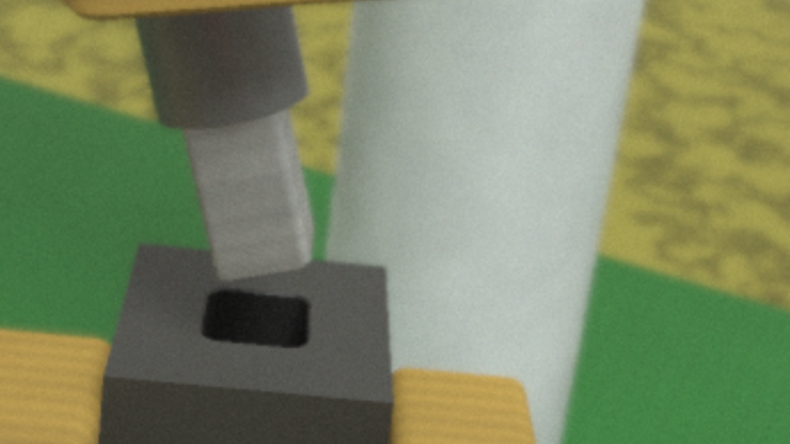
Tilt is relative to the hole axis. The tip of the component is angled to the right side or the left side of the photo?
It is angled to the right side.
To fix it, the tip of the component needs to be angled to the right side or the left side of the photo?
It needs to be angled to the left side.
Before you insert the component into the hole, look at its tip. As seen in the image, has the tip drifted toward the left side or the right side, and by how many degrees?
The right side, 17 degrees
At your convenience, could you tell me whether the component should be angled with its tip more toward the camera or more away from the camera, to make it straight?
Away
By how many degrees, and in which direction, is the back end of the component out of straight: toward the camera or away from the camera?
3°, away from the camera
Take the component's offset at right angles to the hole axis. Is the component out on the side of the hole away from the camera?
No
